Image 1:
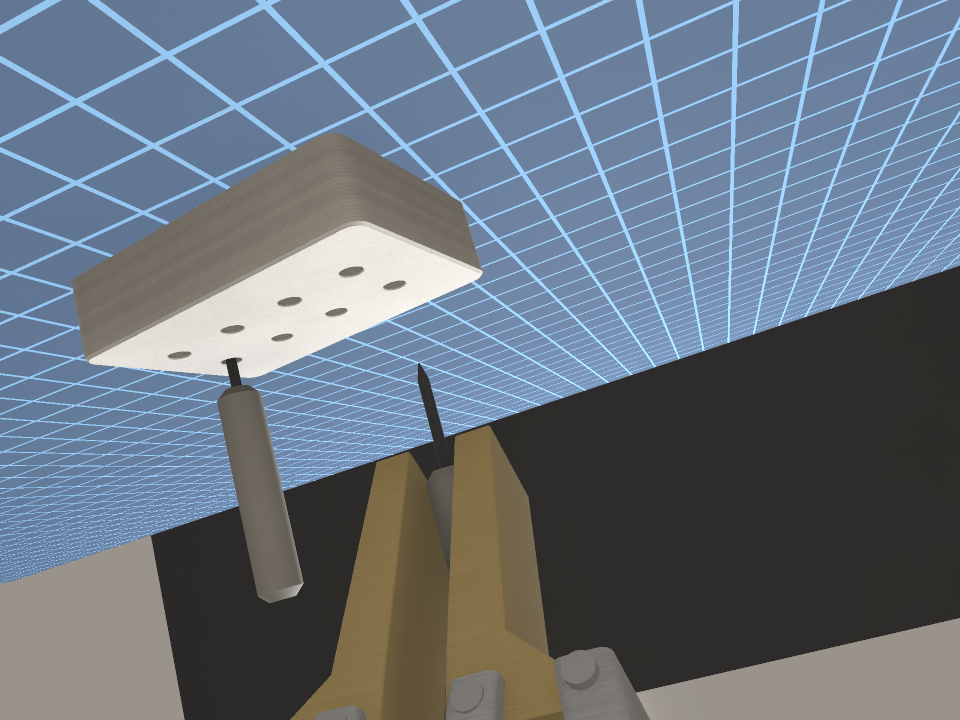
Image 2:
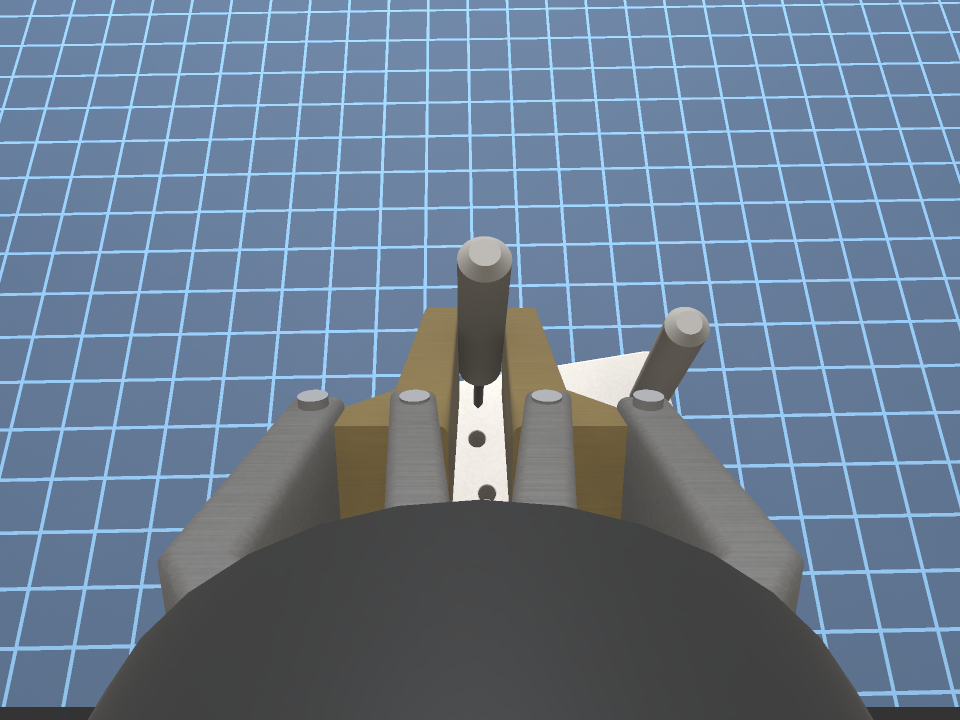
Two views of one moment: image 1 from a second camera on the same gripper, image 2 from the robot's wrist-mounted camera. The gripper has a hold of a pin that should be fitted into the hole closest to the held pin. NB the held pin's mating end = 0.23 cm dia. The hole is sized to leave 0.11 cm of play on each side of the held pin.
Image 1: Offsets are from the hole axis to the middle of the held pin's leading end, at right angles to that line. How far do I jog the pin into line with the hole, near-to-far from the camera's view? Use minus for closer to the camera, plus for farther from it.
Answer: -2.7 mm
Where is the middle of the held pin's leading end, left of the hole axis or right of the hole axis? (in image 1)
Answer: Right
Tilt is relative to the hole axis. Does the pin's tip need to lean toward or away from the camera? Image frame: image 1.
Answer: It needs to lean away from the camera.
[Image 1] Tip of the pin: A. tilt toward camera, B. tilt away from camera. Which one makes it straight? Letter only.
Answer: B
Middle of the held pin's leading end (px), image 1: (418, 363)
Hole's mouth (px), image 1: (394, 285)
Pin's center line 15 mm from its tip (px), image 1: (438, 435)
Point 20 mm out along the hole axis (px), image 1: (420, 378)
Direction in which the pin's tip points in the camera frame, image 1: [-0.27, -0.95, 0.18]
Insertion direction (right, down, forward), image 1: [-0.27, -0.94, 0.22]
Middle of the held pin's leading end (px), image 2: (477, 407)
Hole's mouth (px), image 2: (477, 439)
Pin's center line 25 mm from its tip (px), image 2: (479, 363)
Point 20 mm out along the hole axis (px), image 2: (476, 413)
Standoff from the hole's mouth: 16.2 mm
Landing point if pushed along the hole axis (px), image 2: (478, 429)
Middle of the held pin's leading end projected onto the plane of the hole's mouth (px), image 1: (398, 289)
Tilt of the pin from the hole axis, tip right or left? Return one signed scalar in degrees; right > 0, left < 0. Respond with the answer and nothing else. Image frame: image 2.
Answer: -1
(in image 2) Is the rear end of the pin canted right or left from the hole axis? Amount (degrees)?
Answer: 1° right
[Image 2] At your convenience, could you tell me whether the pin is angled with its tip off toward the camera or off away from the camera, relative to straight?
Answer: Toward
